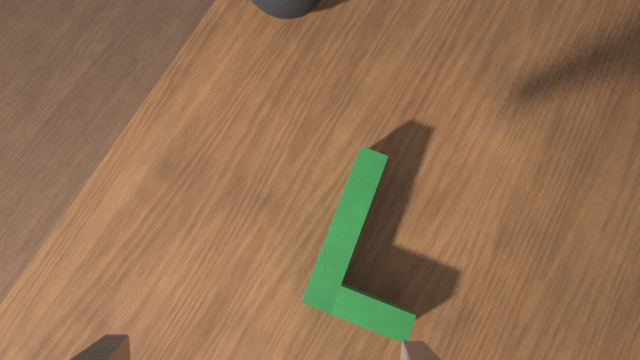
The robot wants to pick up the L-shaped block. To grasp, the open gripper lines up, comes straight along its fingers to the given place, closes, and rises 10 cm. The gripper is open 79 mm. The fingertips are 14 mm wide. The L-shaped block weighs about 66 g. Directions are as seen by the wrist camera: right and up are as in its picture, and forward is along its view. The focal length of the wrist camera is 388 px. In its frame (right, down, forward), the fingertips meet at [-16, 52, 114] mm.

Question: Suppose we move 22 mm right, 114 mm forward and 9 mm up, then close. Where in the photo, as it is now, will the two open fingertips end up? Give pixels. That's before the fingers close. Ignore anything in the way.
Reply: [264, 252] and [398, 256]

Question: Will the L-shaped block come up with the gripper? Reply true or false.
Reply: false

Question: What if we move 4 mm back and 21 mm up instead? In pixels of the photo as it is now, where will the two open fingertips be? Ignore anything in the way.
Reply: [123, 287] and [403, 294]

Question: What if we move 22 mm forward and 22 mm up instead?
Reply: [161, 261] and [387, 268]
